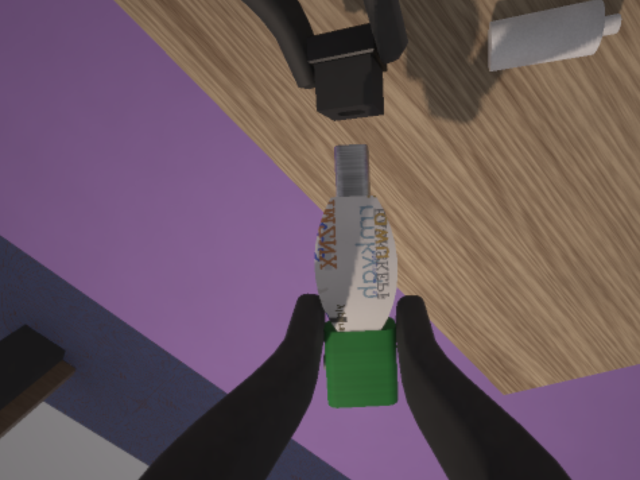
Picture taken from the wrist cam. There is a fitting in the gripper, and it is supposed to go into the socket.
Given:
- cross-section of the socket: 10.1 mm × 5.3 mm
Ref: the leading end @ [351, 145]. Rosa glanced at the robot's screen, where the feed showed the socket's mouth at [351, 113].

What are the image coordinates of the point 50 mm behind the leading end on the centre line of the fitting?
[359, 316]
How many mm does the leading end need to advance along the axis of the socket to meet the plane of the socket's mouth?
15.0 mm
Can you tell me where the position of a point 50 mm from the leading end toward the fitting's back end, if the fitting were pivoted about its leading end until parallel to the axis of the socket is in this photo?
[358, 317]
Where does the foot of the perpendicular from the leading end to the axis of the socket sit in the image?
[353, 156]
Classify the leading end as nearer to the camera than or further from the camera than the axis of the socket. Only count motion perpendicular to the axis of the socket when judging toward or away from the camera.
Nearer
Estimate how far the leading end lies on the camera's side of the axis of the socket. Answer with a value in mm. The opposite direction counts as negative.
21.8
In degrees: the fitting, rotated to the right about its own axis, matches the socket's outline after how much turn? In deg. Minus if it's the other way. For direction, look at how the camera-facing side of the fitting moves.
-19
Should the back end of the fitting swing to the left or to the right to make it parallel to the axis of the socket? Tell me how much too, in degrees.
0°
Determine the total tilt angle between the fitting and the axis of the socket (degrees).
1°
